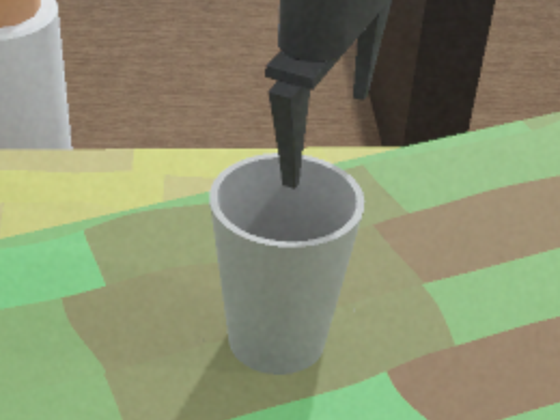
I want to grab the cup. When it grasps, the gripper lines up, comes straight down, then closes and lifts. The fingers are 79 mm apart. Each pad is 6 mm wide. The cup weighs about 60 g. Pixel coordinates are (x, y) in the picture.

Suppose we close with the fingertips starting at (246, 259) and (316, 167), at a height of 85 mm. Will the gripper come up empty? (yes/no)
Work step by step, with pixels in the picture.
Way in: clear.
The fingers overlap it by 8 mm from their tips.
Width at the pads: 71 mm
Once gripped, the pads press on it head-on.
Weight: about 60 g
Center of mass: (281, 275), 1 mm horizontally from the middle of where it's gripped
The pads can hold that.
Answer: no
